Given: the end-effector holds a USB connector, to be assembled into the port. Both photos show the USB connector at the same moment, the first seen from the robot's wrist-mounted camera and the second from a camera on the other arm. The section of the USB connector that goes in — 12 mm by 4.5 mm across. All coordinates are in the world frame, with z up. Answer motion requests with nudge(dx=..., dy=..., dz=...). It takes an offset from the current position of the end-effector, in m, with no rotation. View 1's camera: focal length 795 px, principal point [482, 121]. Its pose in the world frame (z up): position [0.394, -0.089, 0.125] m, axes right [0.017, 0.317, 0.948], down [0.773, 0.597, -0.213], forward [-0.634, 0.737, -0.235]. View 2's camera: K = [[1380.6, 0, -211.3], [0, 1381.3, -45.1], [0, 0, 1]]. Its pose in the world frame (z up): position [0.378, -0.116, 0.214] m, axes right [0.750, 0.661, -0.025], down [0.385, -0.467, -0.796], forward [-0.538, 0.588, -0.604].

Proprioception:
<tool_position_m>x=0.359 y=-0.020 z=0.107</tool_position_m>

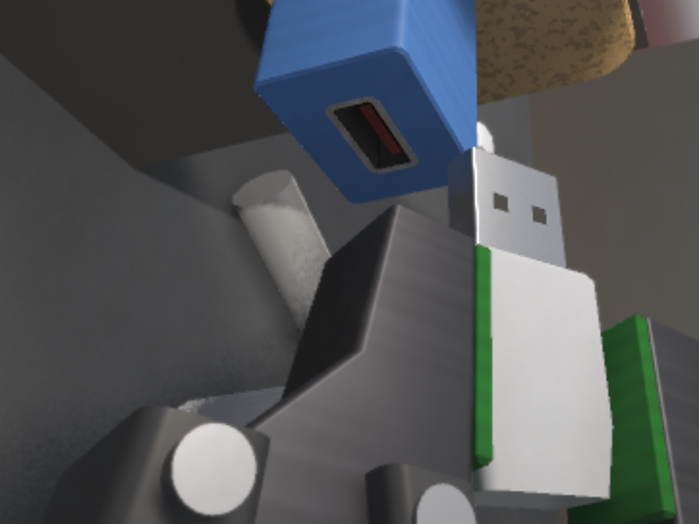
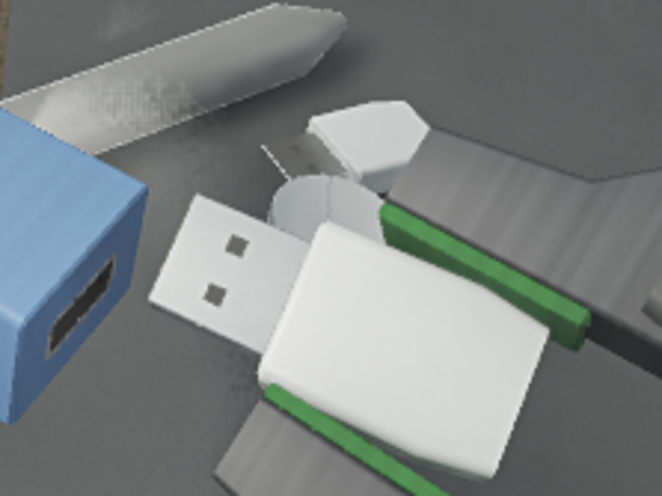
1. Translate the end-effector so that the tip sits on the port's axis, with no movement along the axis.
nudge(dx=0.000, dy=0.000, dz=-0.016)
